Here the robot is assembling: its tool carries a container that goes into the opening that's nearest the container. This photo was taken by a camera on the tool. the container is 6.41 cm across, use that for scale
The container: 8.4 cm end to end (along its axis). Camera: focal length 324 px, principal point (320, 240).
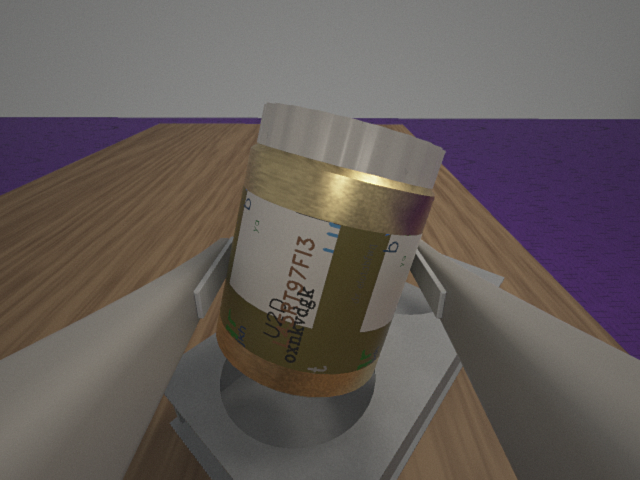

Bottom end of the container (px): (297, 340)

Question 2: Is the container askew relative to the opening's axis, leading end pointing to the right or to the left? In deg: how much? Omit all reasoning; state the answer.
Left, 16°

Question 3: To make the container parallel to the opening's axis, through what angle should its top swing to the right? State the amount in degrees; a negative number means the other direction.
-16
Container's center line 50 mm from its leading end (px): (328, 223)
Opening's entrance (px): (298, 367)
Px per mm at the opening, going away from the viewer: 2.0
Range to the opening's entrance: 15.0 cm
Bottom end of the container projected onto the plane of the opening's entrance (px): (298, 367)
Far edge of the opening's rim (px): (295, 314)
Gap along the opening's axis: 1.64 cm

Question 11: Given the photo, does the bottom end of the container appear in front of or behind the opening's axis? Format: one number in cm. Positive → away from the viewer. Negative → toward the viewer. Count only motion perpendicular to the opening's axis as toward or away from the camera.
0.00
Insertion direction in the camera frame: [0.00, 0.86, 0.51]
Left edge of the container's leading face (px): (222, 328)

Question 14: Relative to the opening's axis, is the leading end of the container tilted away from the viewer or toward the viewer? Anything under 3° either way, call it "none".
Toward

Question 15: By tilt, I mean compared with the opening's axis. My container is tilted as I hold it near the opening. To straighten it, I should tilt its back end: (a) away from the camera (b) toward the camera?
b
